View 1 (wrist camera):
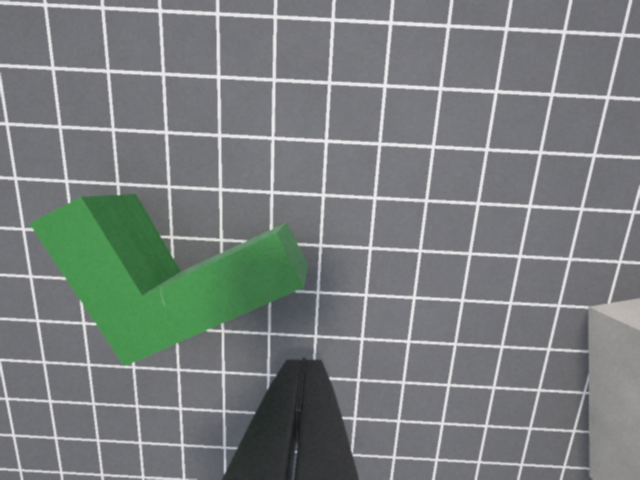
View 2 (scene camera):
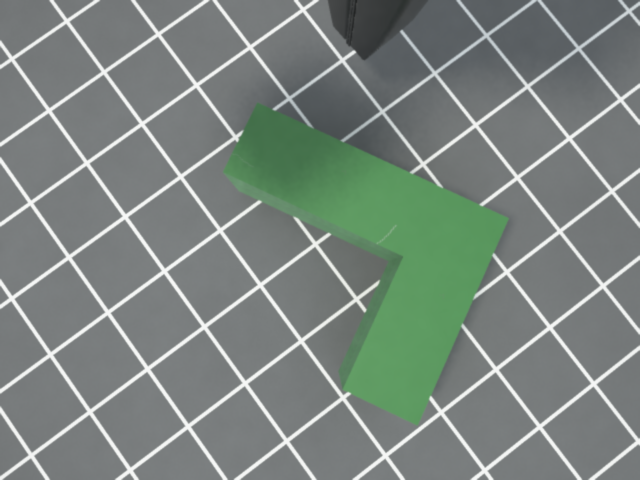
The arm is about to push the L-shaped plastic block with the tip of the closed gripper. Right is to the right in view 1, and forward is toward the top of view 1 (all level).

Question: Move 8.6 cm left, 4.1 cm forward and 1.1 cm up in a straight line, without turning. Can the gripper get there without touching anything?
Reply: No.
